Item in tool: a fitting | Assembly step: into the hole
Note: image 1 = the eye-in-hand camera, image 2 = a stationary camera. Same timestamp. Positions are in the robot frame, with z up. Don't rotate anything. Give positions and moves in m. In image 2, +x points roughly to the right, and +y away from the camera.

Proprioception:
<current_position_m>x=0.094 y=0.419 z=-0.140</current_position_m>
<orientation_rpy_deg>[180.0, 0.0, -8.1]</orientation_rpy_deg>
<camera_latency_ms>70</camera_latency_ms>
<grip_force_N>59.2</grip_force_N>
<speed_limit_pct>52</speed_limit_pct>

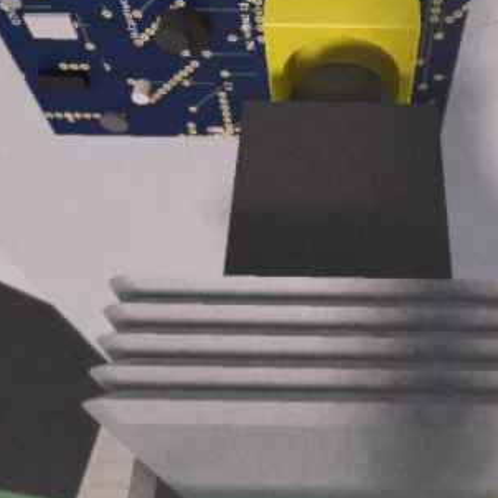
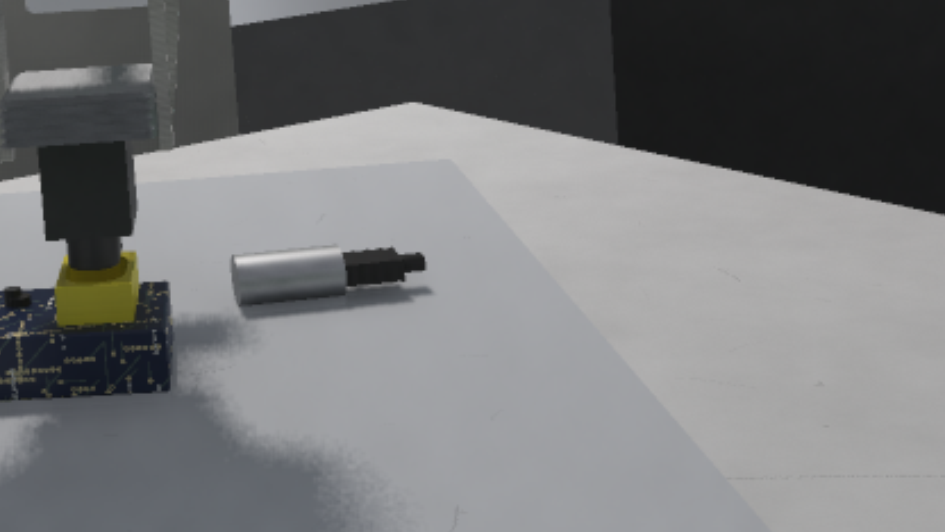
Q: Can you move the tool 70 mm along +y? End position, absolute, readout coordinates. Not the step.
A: x=0.094 y=0.489 z=-0.140
